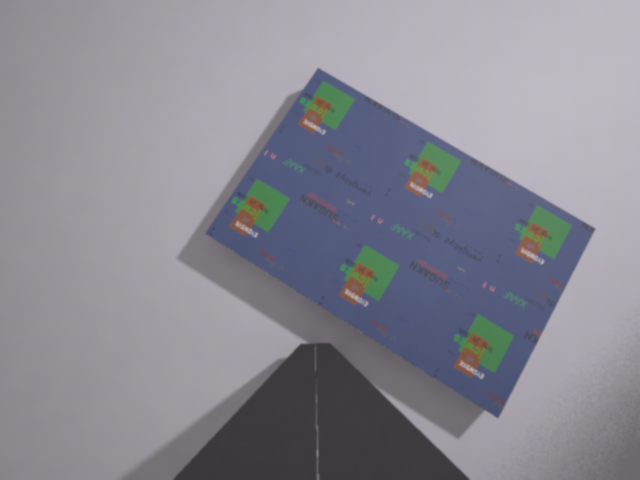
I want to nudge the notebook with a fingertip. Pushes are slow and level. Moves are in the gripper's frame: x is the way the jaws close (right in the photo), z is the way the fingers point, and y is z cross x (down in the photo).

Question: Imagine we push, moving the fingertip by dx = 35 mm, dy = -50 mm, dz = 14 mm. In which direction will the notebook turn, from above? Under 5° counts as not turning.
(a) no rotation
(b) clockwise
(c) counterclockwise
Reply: a

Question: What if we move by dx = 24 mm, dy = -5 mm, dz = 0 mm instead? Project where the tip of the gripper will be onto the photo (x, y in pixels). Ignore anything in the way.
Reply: [373, 348]

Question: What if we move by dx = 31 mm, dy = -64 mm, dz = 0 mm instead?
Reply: [389, 206]
